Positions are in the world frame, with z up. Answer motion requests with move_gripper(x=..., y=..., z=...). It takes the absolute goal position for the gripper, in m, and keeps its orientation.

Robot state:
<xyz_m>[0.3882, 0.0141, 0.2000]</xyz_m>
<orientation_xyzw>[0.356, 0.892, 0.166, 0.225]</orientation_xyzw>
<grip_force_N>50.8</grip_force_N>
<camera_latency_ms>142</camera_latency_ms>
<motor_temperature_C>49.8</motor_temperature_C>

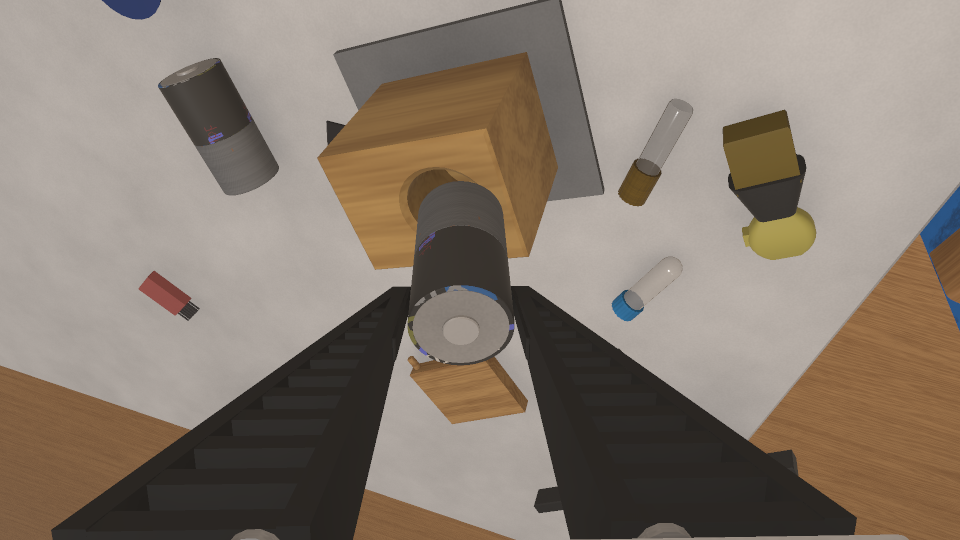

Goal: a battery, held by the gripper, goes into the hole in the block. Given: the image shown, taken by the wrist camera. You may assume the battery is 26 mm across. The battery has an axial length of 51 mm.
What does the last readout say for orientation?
[0.356, 0.892, 0.166, 0.225]
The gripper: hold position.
move_gripper(x=0.3882, y=0.0141, z=0.2000)
